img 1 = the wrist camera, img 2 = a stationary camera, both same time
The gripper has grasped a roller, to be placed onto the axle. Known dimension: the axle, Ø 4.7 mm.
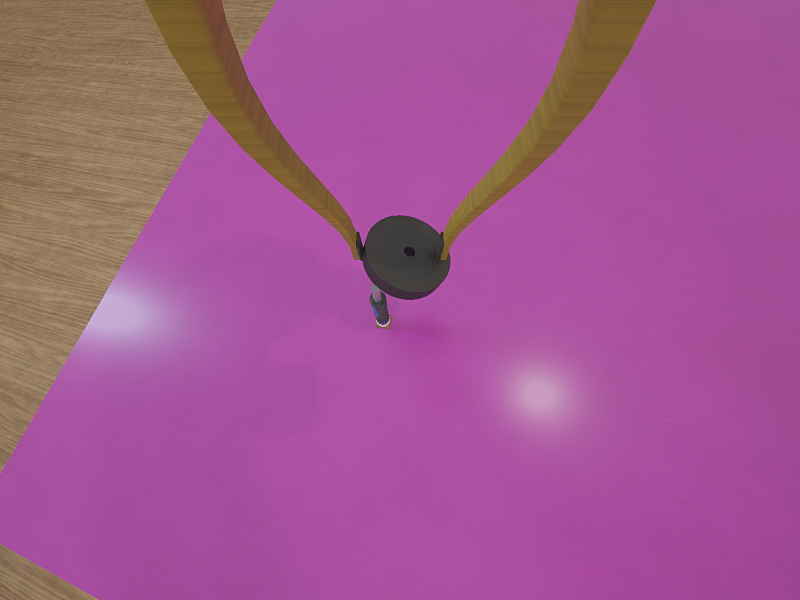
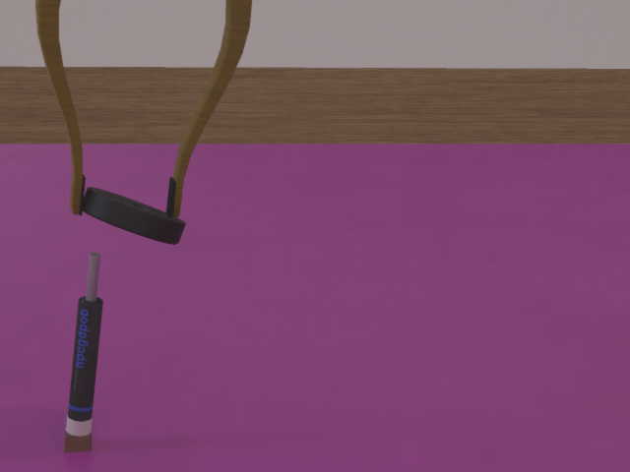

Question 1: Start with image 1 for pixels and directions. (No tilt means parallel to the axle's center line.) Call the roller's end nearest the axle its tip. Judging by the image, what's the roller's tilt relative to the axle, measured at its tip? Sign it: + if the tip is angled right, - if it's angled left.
-17°

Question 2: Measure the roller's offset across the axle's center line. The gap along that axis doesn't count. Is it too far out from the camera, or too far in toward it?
Too far out from the camera, 10.1 mm.

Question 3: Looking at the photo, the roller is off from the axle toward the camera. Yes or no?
No

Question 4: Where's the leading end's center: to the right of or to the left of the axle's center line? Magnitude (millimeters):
Right, 17.3 mm

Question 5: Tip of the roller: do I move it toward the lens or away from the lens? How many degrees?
Away from the lens, 6°

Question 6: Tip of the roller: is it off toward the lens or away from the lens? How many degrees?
Toward the lens, 6°
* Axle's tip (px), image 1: (374, 287)
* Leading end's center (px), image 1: (403, 261)
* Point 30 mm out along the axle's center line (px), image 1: (369, 266)
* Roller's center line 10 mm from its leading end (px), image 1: (409, 251)
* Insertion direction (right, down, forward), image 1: [0.00, 0.29, 0.96]
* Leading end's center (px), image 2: (129, 226)
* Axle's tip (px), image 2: (95, 254)
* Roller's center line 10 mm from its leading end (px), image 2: (136, 205)
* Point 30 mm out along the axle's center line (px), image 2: (101, 188)
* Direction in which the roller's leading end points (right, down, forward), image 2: [-0.36, 0.93, 0.05]
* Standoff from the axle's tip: 9.5 mm
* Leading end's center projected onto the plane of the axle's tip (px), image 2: (126, 246)
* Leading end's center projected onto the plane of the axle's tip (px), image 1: (403, 268)
